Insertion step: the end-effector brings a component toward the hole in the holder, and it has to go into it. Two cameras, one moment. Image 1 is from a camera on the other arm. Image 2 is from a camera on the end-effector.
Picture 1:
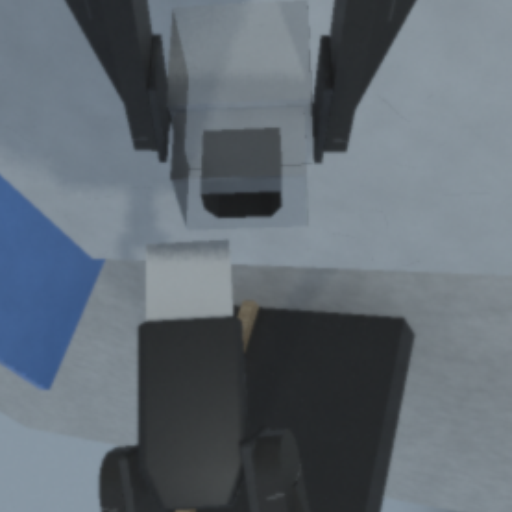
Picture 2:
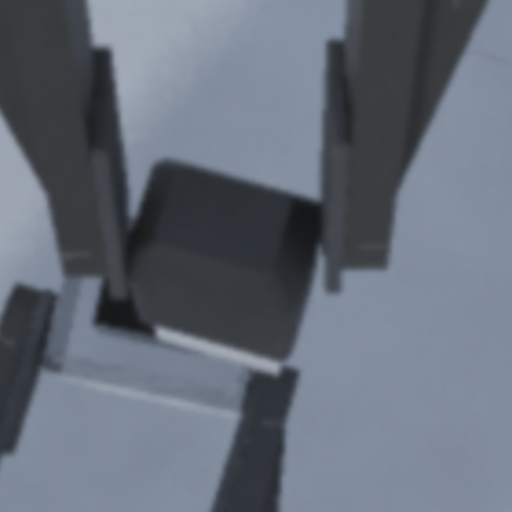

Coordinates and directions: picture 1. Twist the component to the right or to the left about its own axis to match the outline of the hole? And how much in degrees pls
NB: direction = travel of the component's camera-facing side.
left, 5°
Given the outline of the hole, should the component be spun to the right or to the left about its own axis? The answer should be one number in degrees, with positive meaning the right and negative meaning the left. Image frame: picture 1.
-5
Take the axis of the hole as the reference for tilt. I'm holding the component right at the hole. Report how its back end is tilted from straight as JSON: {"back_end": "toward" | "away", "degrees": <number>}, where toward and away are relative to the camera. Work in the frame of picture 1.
{"back_end": "away", "degrees": 6}
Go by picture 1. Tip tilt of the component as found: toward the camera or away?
As found, the tip is tilted 6° toward the camera.
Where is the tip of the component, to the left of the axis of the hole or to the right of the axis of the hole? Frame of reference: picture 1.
left
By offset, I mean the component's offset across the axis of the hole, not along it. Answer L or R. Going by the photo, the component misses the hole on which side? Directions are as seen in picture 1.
L
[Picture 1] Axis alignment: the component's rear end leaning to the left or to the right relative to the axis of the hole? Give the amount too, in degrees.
right, 4°
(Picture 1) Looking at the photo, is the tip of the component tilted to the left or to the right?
To the left.
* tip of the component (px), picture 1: [189, 250]
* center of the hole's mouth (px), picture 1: [242, 205]
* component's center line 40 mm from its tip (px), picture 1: [196, 489]
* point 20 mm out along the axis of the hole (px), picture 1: [241, 306]
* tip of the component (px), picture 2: [229, 320]
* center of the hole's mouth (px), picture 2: [157, 298]
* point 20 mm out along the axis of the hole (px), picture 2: [152, 279]
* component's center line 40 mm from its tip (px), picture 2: [223, 226]
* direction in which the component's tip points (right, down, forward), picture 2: [0.03, 0.21, 0.98]
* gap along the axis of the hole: 9.8 mm
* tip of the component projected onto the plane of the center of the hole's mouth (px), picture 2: [228, 328]
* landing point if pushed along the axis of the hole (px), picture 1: [191, 202]
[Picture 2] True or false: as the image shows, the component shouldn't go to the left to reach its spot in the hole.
False
